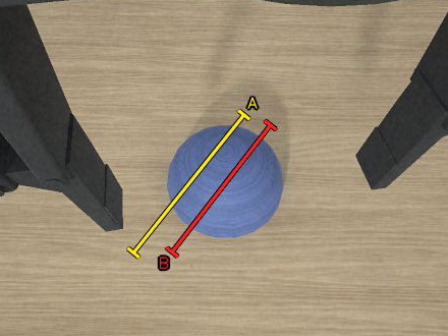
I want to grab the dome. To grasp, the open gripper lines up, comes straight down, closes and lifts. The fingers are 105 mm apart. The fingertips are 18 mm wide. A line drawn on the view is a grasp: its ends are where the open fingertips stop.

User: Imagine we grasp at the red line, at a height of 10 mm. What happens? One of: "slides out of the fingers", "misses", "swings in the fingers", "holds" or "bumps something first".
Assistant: holds
